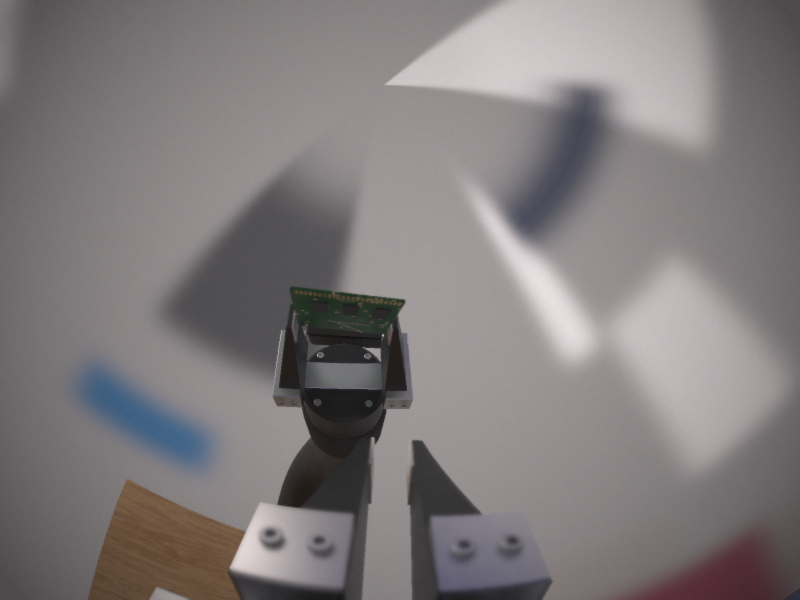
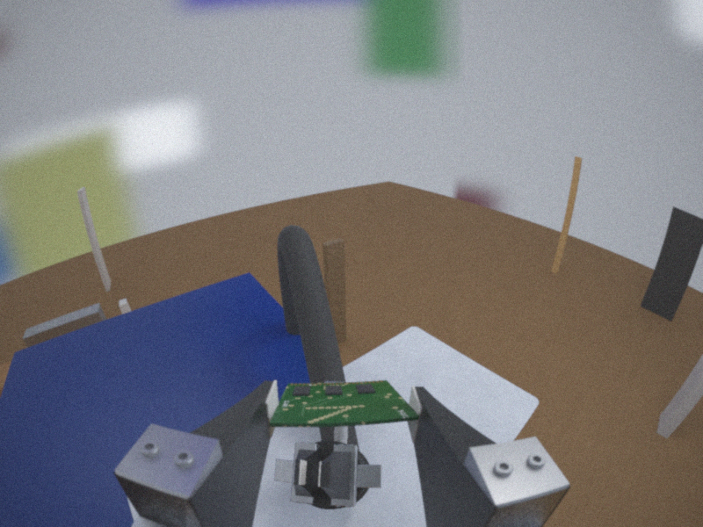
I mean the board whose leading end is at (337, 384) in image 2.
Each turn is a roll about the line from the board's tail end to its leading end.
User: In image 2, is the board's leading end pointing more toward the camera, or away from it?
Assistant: Away

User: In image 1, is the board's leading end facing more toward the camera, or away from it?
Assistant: Toward

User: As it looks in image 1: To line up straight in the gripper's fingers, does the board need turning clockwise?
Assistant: No
